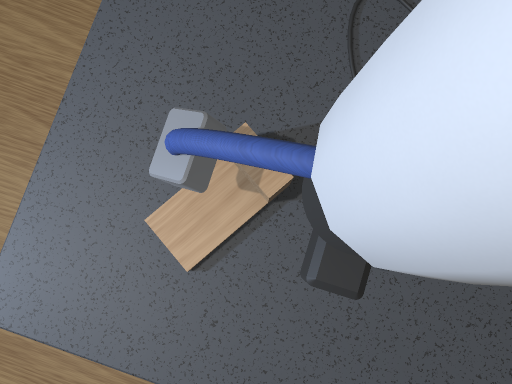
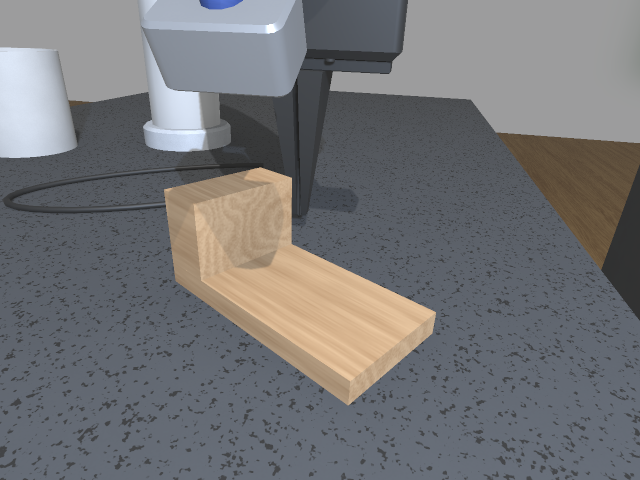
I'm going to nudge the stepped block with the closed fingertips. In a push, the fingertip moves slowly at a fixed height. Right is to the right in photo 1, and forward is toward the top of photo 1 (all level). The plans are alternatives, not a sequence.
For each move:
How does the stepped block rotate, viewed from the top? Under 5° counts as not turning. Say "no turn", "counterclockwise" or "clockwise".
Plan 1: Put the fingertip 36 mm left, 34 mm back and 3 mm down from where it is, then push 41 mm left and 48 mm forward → clockwise
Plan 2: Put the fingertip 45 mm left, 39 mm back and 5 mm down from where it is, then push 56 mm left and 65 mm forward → clockwise
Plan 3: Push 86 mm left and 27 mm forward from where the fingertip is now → counterclockwise
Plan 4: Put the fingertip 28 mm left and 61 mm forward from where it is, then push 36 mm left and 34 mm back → no turn
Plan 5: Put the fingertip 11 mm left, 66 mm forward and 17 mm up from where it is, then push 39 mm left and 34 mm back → no turn
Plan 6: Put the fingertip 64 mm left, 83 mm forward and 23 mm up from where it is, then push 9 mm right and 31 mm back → clockwise
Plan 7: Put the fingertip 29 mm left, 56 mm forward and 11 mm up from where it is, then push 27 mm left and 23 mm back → no turn
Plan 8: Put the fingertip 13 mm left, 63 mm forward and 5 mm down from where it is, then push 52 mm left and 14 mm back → counterclockwise
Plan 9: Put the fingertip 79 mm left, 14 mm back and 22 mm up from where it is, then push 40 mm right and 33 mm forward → counterclockwise
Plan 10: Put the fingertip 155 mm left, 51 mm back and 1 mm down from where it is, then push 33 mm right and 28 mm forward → no turn
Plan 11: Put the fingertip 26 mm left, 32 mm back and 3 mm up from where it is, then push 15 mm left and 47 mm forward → counterclockwise
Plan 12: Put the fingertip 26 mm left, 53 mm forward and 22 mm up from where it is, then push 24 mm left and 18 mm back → no turn
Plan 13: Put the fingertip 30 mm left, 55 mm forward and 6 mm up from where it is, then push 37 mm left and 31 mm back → no turn
